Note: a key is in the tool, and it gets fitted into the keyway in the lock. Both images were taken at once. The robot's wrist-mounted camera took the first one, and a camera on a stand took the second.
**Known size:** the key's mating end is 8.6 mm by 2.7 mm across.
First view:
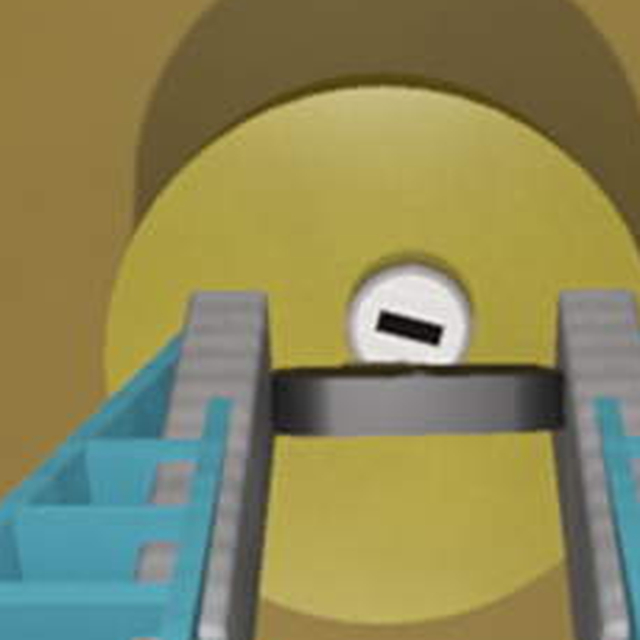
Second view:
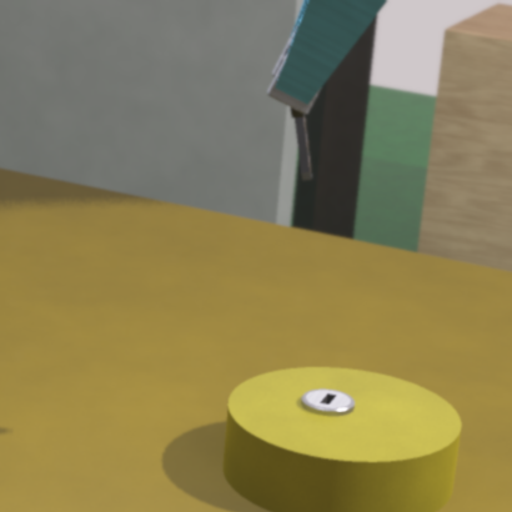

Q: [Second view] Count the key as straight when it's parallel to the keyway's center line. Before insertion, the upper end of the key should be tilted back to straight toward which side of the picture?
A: Right
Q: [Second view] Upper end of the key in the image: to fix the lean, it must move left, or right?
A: right
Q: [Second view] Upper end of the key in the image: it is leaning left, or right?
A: left
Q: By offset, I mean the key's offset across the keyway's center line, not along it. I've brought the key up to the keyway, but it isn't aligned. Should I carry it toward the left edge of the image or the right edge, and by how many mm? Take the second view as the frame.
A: The right edge, 14 mm
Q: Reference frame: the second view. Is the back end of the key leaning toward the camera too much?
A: No
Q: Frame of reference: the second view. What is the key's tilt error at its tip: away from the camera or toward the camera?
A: The tip is off by 3° toward the camera.
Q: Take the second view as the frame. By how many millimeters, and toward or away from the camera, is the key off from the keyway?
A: 3 mm toward the camera.
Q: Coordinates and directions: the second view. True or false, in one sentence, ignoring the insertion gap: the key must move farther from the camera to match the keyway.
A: True, it must move farther from the camera.
